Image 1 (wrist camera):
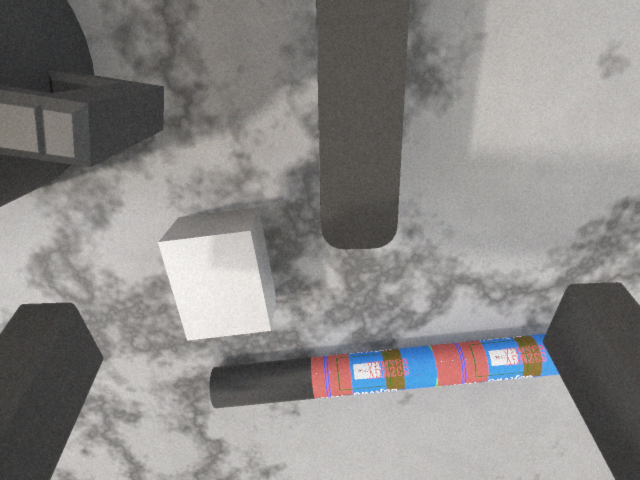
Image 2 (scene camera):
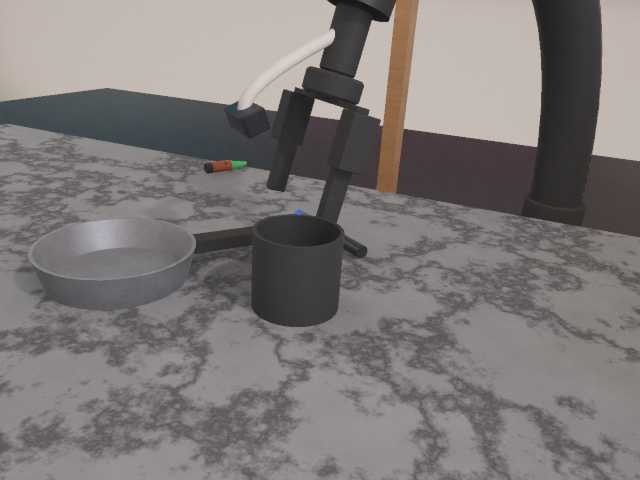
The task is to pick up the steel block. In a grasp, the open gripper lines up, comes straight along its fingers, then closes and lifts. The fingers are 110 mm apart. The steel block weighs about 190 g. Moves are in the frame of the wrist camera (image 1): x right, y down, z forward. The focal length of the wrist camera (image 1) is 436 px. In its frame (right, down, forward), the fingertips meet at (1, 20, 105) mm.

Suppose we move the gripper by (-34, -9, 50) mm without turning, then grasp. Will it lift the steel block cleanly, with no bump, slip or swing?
Yes

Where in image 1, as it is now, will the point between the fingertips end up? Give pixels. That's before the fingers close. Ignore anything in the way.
(224, 269)

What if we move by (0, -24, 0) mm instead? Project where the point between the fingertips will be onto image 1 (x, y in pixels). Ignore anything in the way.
(322, 220)

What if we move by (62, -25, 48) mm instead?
(499, 223)

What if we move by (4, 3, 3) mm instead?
(338, 332)

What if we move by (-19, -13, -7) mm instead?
(238, 271)
